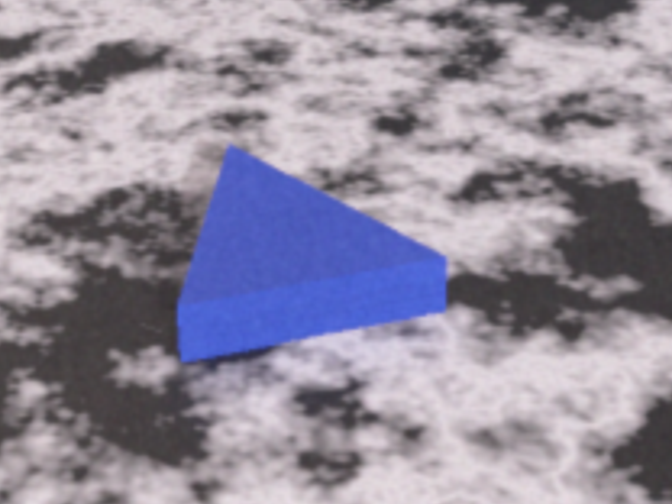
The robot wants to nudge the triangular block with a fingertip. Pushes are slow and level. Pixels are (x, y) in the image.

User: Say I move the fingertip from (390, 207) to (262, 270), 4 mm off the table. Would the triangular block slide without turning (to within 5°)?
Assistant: No.
